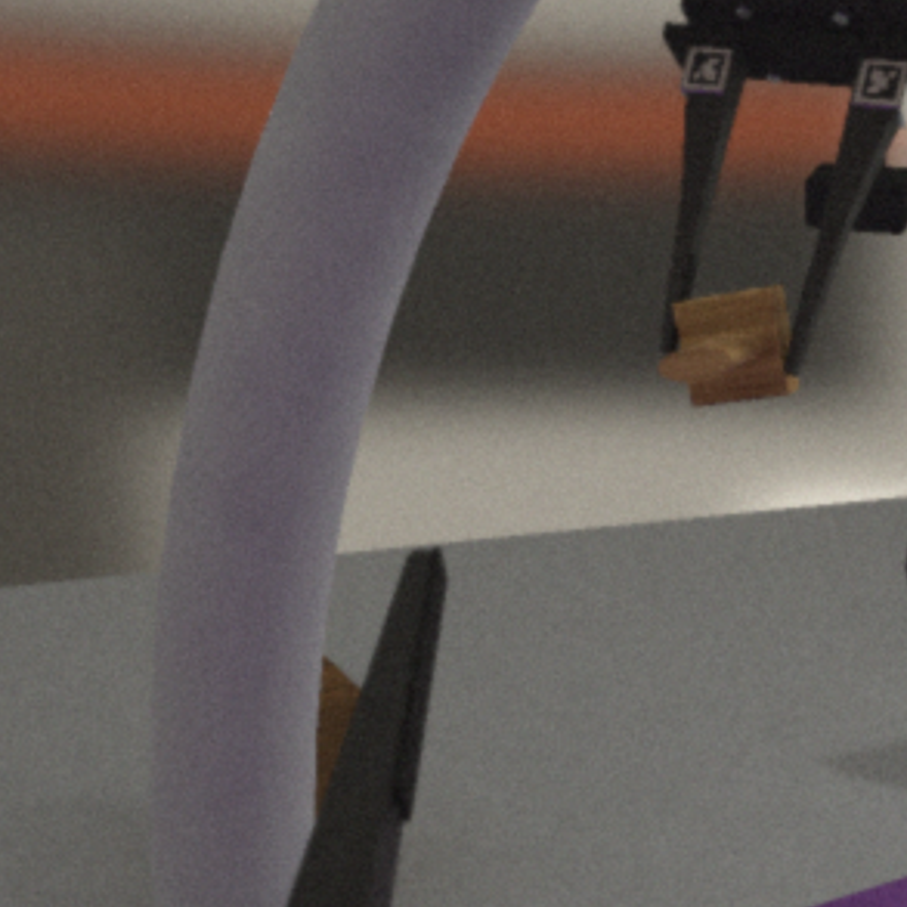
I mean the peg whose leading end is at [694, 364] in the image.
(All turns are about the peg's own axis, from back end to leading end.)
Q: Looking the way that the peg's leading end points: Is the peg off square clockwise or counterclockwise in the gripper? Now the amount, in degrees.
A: clockwise, 16.2°

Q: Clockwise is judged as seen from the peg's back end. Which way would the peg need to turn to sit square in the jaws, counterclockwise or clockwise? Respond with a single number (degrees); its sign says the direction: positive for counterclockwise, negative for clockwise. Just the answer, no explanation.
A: 16.2

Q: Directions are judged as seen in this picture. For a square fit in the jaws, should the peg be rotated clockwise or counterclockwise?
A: clockwise
